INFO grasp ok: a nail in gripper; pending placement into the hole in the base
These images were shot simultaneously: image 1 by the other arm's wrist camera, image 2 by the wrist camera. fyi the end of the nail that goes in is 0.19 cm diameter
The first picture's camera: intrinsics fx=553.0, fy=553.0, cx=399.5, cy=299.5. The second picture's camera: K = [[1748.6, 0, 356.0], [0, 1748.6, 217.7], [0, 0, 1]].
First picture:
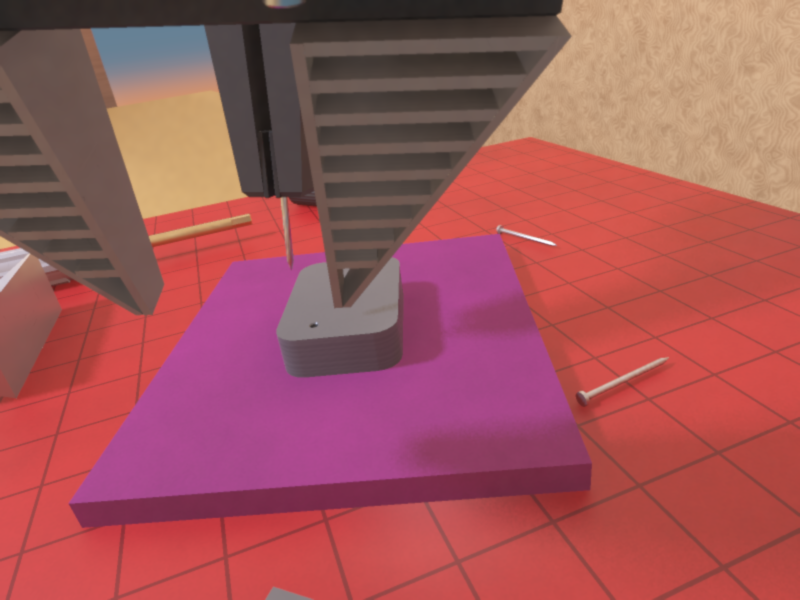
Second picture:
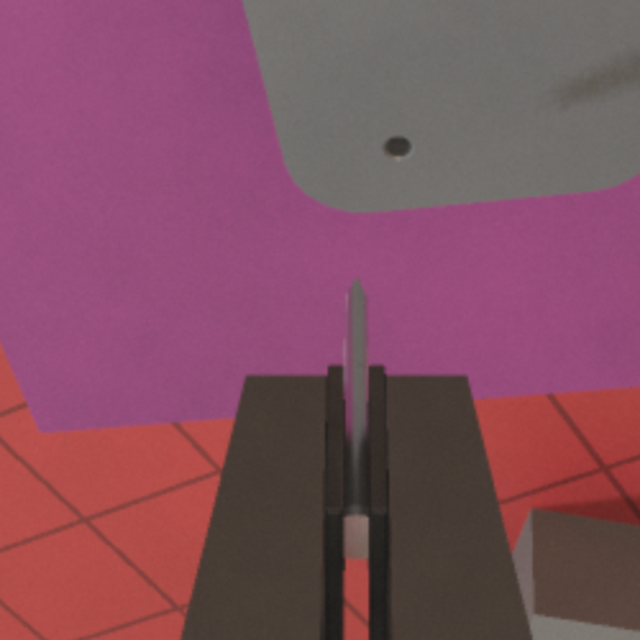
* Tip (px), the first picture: (291, 270)
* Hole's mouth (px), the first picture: (313, 325)
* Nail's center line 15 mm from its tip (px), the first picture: (285, 216)
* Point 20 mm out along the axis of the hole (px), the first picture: (299, 262)
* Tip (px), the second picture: (356, 279)
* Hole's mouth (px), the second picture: (398, 148)
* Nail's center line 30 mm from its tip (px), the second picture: (356, 516)
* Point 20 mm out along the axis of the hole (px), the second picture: (390, 299)
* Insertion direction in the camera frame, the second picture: [0.05, -0.66, 0.75]
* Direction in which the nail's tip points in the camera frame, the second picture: [0.00, -0.53, 0.85]
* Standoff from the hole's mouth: 17.6 mm
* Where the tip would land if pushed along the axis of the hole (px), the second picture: (366, 148)
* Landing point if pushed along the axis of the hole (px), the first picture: (304, 325)
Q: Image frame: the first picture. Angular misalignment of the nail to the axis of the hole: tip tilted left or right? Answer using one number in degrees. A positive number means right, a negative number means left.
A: -7
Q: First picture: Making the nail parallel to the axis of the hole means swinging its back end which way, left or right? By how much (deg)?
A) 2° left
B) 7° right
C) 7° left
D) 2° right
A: C
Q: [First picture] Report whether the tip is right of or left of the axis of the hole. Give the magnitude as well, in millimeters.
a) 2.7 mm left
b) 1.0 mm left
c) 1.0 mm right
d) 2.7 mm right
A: a
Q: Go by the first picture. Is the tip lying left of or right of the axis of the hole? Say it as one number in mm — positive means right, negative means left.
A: -2.7
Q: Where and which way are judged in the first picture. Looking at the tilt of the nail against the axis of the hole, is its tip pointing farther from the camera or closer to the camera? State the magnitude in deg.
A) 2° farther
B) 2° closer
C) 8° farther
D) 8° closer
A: D
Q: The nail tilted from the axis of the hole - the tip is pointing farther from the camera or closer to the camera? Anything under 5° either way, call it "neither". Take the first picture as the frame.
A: Closer
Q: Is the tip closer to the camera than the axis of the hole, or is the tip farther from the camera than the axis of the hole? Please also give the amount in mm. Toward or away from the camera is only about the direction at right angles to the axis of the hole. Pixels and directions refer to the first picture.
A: Farther, 1.2 mm
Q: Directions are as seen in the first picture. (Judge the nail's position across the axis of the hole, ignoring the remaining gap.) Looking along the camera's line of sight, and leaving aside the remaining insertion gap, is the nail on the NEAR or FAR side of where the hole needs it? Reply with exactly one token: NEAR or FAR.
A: FAR
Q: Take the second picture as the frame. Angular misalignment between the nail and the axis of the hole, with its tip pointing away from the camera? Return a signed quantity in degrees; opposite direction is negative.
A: 10
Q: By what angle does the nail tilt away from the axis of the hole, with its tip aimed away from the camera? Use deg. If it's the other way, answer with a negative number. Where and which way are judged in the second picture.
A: 10
